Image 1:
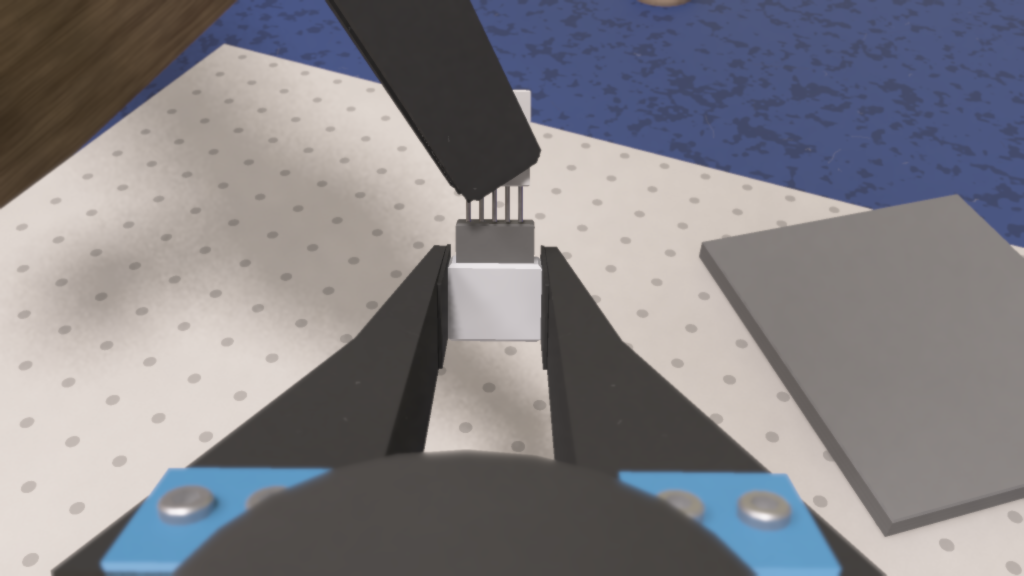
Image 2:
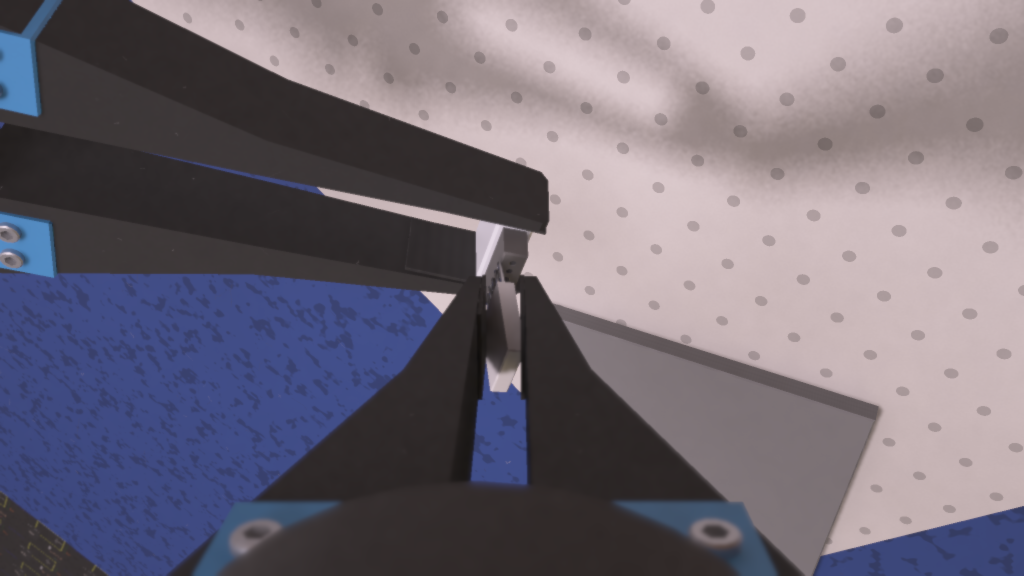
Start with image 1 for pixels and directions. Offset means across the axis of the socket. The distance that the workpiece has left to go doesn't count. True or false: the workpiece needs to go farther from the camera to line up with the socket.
True

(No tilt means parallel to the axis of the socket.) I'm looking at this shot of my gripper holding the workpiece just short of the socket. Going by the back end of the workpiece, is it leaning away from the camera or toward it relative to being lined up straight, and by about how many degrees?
Away from the camera, 6°

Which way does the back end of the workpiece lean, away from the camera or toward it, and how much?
Away from the camera, 6 degrees.

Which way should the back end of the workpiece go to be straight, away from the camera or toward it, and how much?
Toward the camera, 6 degrees.
